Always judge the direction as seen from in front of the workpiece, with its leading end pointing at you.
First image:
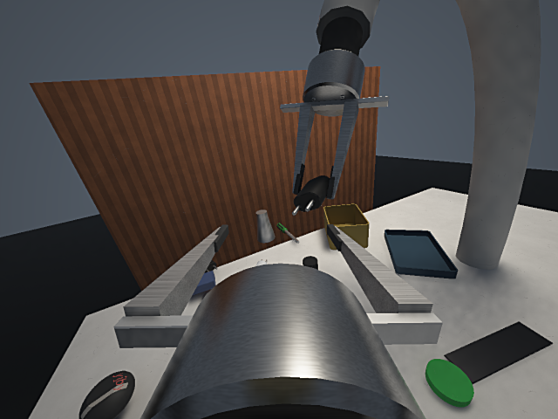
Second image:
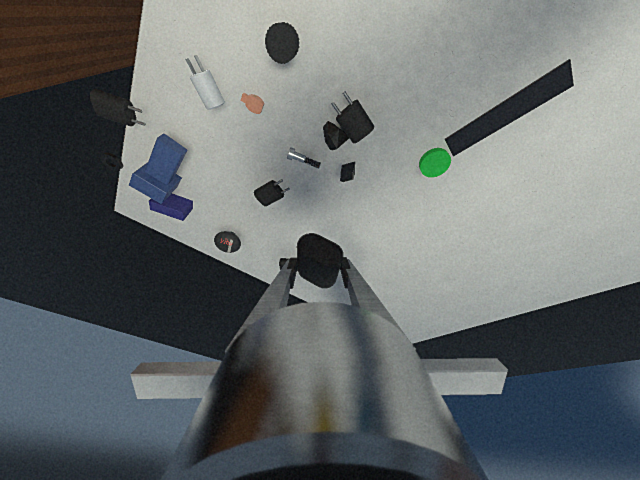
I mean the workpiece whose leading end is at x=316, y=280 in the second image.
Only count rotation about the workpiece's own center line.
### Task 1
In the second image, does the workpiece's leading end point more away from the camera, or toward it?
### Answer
away
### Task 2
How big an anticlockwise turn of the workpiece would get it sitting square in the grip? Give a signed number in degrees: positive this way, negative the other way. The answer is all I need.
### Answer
-30
